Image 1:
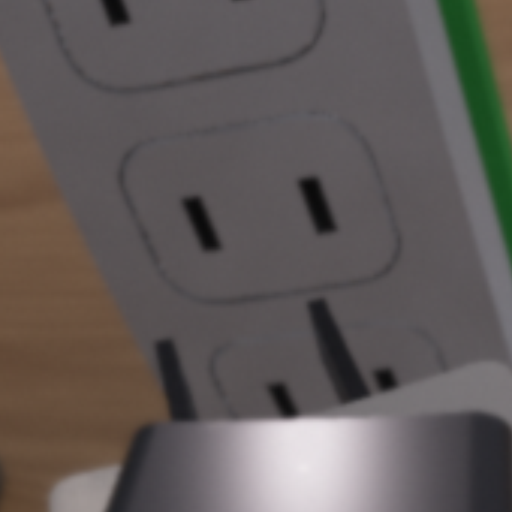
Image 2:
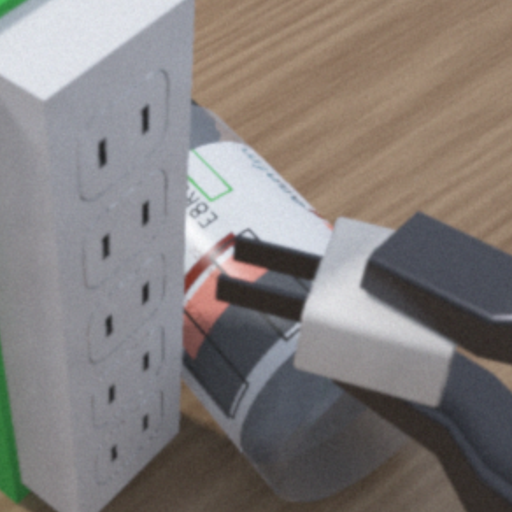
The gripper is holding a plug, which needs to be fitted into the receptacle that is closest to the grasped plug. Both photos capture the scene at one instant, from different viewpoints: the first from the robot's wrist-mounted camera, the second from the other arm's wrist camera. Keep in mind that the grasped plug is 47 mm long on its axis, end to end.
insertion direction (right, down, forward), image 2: [-0.75, -0.49, 0.45]
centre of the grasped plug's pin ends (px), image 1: [247, 347]

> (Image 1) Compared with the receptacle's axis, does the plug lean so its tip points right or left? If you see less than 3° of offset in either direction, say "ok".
left

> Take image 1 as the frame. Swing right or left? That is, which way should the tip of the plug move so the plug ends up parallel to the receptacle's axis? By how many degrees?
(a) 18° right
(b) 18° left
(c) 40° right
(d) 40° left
a
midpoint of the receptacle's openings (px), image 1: [258, 215]
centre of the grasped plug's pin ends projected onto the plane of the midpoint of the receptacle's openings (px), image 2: [137, 211]
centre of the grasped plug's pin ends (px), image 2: [225, 266]

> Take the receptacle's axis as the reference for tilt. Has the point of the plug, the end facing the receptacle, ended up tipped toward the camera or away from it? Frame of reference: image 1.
Away from it

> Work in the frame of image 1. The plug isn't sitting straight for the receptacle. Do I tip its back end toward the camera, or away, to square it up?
Away
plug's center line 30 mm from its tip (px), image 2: [370, 304]
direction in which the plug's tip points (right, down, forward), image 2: [-0.94, -0.25, 0.24]
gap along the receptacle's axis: 23.6 mm
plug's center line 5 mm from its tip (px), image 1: [259, 383]
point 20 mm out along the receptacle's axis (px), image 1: [222, 345]
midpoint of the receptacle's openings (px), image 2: [126, 229]

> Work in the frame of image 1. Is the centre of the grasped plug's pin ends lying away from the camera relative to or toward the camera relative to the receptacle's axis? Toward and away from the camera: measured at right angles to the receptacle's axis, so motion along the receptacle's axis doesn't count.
toward

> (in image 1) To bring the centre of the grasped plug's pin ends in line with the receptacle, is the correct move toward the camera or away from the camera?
away
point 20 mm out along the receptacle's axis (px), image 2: [199, 276]

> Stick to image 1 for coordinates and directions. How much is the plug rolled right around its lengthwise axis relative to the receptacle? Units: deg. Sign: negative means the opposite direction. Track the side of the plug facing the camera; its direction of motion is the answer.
7

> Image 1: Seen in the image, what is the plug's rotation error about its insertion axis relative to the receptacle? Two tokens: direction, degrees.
clockwise 7
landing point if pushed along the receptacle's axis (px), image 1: [286, 189]

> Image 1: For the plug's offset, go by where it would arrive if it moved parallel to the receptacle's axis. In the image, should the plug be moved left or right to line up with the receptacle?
Left

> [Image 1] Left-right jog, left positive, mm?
2.0 mm
